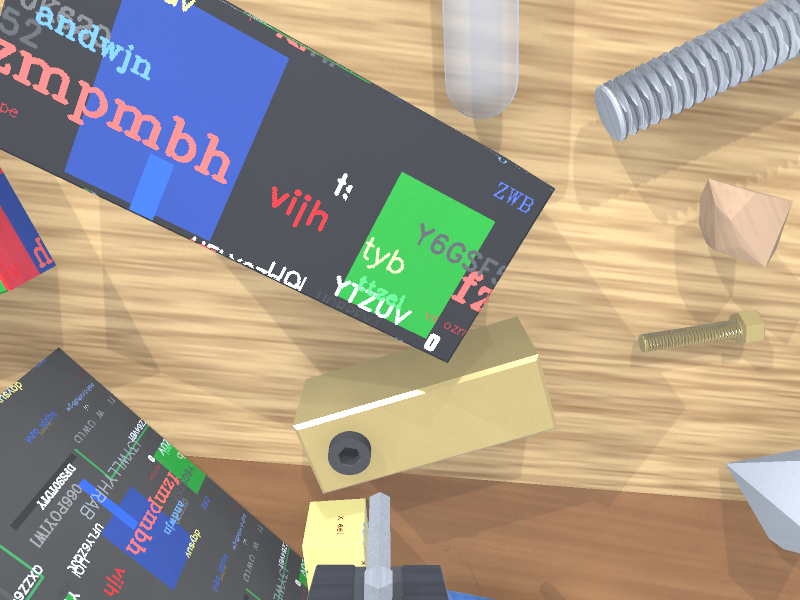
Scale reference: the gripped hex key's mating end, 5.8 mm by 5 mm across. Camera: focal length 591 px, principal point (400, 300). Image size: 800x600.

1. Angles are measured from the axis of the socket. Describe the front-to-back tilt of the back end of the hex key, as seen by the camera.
Leaning toward the camera

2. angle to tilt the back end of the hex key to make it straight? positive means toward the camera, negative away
-2°

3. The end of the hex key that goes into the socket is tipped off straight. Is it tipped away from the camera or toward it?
away

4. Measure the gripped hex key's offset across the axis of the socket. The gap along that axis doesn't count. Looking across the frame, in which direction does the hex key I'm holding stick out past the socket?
To the right.

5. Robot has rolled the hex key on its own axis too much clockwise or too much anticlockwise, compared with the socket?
clockwise

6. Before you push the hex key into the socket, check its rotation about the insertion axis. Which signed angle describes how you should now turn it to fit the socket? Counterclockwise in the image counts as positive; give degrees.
+19°
